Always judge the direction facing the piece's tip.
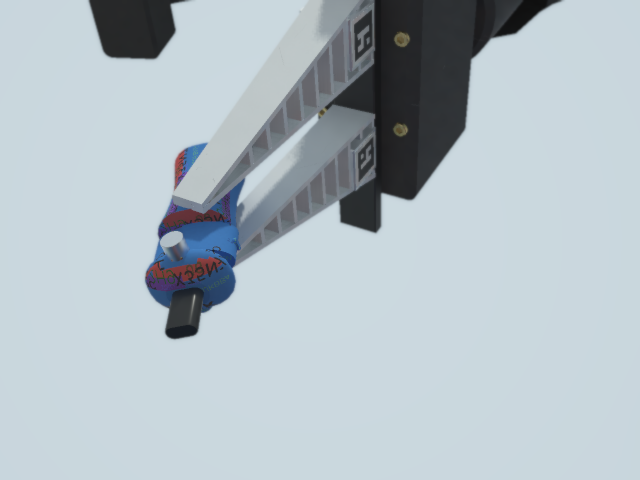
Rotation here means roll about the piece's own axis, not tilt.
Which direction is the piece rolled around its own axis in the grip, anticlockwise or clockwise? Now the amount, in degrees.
Anticlockwise, 11 degrees
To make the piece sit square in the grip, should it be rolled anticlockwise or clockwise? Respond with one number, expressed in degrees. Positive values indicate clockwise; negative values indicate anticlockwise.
11
